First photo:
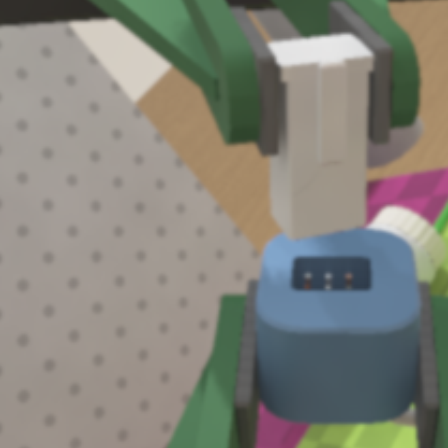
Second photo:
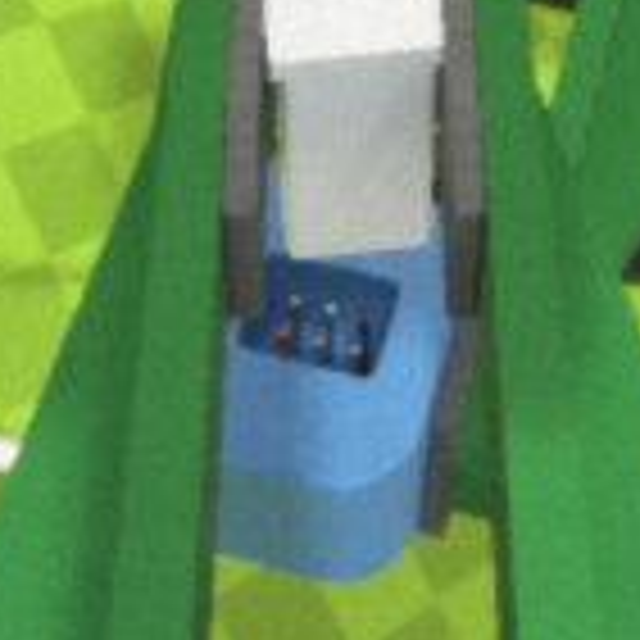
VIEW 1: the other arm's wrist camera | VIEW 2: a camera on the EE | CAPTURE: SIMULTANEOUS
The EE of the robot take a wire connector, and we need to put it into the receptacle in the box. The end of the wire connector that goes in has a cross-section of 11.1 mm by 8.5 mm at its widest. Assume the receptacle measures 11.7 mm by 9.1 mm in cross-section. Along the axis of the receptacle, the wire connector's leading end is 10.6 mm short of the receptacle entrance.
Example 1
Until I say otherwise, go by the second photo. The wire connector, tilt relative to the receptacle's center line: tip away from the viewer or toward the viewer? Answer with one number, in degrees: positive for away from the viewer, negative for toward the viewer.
0.0

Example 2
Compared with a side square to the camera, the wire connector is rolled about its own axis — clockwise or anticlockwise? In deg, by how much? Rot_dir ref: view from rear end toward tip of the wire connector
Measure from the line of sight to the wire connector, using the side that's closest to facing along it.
6.6° anticlockwise

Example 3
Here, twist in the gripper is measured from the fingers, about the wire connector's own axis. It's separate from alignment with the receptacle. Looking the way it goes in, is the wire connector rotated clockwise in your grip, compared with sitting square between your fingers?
No

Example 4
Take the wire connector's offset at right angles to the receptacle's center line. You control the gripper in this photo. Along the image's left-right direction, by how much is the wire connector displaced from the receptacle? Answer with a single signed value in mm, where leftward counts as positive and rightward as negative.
-3 mm

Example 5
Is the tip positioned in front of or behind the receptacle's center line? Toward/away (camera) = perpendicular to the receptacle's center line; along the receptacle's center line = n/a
behind

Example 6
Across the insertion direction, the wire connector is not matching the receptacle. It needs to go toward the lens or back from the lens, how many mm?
Toward the lens, 3 mm.

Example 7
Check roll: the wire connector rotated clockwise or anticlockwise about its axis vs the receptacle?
anticlockwise

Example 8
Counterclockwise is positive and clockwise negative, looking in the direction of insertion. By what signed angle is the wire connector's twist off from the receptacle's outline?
+22.6°
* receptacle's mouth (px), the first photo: (331, 273)
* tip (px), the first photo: (317, 220)
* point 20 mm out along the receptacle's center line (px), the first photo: (332, 147)
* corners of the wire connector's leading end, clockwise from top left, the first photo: (269, 213), (343, 199), (366, 227), (289, 242)
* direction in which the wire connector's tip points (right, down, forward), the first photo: [-0.02, 0.90, 0.44]
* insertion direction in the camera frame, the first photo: [-0.02, 0.90, 0.44]
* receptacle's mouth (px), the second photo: (319, 313)
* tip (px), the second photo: (353, 207)
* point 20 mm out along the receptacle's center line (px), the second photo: (316, 164)
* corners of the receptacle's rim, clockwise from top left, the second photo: (268, 249), (403, 282), (373, 381), (233, 345)
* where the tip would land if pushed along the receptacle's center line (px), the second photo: (353, 283)
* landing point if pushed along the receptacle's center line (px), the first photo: (317, 285)
